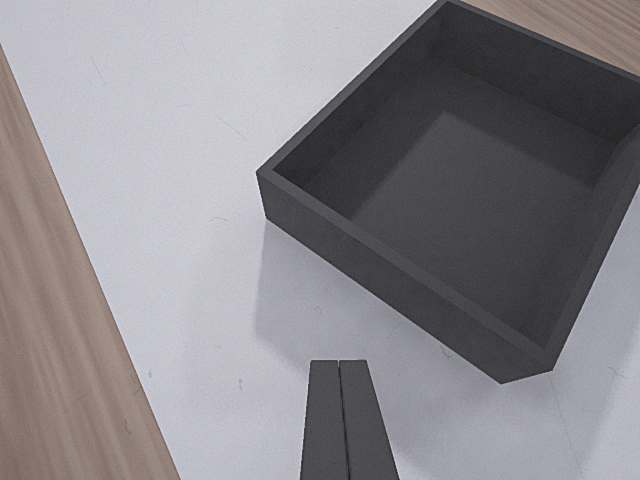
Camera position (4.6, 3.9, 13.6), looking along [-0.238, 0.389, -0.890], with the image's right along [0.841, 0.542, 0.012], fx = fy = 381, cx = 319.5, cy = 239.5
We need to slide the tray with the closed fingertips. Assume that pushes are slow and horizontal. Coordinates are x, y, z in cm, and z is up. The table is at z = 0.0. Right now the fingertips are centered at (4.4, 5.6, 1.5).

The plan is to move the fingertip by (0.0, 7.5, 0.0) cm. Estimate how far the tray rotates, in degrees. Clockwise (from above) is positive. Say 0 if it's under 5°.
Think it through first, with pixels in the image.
The push goes from (338, 375) to (440, 201).
In the image, it goes mostly up.
The center of mass is at (463, 166). Projected to the push's height, it's at (467, 158).
The push's line passes through the center of mass.
Pushing up, through the center of mass, slides it with almost no turn.
Answer: 0
